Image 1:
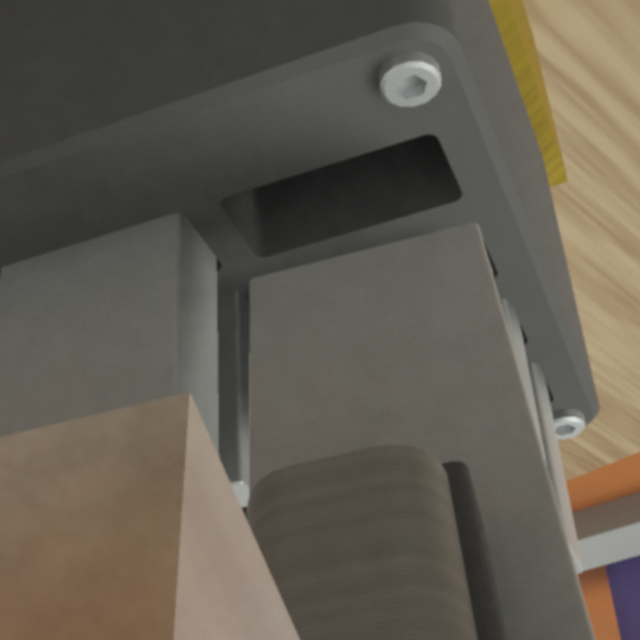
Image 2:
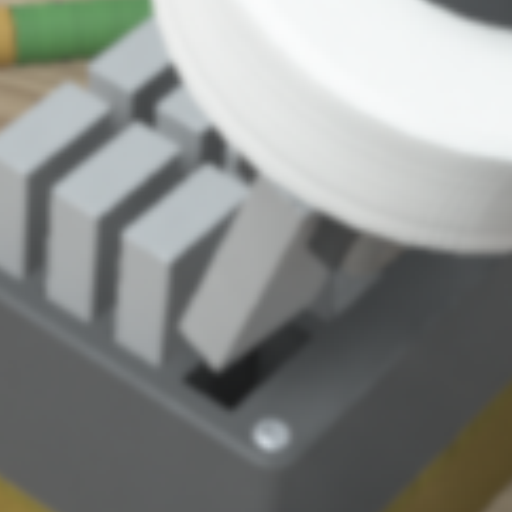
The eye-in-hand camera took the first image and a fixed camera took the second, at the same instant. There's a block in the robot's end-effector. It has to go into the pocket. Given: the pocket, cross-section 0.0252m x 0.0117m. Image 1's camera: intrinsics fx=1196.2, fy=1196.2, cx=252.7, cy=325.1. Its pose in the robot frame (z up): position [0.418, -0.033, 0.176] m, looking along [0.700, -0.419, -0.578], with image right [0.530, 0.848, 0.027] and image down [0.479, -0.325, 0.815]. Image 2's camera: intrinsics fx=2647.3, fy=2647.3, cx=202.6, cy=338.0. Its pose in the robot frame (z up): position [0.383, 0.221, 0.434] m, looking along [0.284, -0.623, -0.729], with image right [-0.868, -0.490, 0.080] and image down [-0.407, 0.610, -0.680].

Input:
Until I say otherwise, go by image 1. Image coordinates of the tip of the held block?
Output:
(373, 289)
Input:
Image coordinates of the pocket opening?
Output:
(341, 199)
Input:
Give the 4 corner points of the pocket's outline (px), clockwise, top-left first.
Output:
(216, 200), (435, 131), (465, 198), (258, 259)
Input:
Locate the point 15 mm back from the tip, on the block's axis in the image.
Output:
(385, 381)
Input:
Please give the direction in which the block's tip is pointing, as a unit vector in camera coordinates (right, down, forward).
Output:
[0.00, -0.60, 0.80]
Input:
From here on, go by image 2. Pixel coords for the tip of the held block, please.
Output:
(246, 313)
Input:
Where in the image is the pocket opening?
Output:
(248, 357)
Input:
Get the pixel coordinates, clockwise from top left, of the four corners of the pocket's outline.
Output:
(178, 380), (264, 304), (315, 335), (231, 413)
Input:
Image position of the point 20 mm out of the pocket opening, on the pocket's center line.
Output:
(258, 280)
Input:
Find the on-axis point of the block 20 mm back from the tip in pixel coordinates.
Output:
(277, 259)
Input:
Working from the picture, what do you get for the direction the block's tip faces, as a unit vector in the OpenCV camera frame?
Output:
[-0.24, 0.45, 0.86]
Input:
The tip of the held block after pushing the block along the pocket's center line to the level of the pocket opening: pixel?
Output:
(239, 365)
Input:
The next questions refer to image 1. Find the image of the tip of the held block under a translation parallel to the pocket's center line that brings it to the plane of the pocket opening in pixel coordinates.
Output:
(362, 192)
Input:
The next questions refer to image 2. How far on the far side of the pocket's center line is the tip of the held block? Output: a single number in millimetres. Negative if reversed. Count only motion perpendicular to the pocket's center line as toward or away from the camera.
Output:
-2.2
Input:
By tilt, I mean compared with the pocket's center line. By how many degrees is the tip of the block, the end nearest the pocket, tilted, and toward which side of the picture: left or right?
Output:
11° to the left
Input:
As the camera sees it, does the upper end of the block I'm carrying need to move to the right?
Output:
No
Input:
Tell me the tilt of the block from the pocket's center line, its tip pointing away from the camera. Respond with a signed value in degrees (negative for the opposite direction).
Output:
14
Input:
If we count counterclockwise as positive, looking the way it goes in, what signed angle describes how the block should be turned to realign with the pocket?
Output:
7°
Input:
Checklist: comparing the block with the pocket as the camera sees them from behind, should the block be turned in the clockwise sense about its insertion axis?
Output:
No
